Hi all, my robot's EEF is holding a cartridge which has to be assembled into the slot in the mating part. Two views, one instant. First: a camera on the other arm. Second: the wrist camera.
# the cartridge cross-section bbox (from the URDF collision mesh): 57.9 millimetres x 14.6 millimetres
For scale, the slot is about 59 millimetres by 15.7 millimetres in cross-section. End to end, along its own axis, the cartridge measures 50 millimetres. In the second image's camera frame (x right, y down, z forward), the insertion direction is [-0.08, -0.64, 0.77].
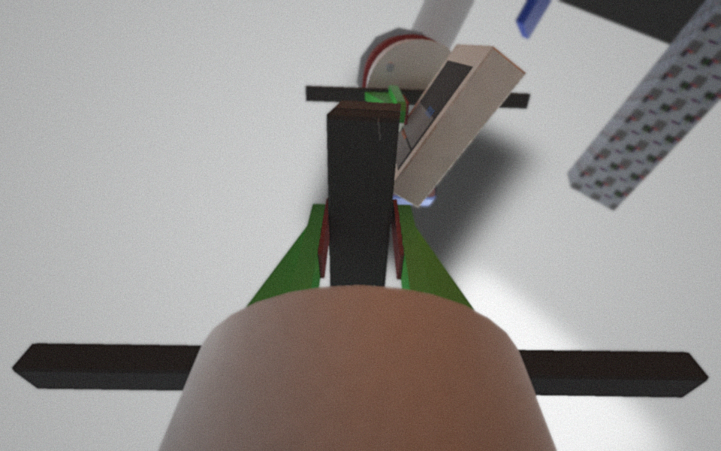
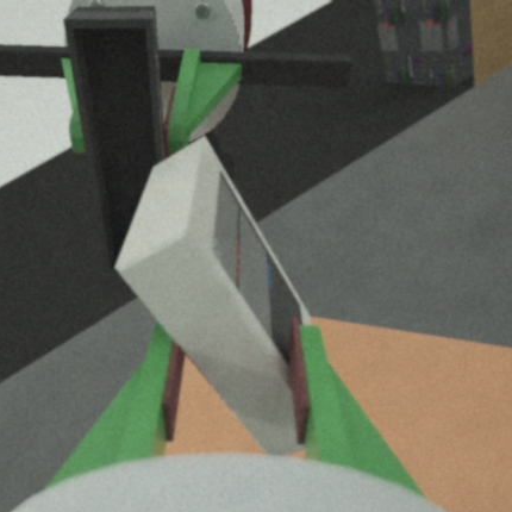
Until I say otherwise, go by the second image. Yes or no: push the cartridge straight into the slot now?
No. Swing the cartridge's back end 6.2° to the right, pivoting on its leading end. Twist it 30.5° clockwise, as seen from its back end. Shift the cartridge 28 mm to the left and 19 mm toward the viewer. Then slide it straight in.
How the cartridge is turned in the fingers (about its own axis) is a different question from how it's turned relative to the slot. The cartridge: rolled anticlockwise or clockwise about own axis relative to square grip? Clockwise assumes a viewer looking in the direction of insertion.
anticlockwise
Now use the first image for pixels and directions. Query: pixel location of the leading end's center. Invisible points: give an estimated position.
(451, 137)
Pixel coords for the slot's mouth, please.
(367, 191)
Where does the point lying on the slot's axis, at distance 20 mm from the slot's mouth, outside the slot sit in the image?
(372, 172)
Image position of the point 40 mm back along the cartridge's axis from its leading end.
(432, 114)
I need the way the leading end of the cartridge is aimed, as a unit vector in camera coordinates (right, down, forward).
[-0.02, 0.49, -0.87]
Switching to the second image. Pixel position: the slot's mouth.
(125, 164)
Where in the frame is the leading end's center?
(238, 246)
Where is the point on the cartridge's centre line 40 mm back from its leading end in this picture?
(237, 337)
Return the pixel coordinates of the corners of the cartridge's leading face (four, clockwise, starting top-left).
(158, 167), (203, 139), (305, 312), (266, 330)
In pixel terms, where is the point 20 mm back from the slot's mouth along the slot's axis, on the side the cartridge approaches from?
(119, 195)
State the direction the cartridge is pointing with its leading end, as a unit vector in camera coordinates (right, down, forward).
[0.03, -0.64, 0.77]
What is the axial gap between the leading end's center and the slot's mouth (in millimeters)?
9 mm
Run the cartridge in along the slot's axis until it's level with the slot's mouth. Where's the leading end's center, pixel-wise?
(235, 230)
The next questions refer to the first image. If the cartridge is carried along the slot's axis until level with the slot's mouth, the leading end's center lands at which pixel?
(454, 144)
